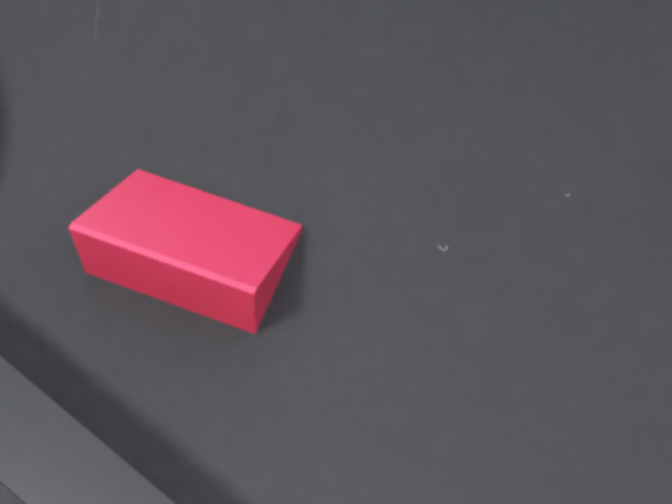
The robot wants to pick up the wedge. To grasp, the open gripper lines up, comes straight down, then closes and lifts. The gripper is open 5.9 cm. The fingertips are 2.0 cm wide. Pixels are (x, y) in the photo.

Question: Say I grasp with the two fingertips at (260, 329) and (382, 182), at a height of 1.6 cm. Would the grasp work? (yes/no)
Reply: no
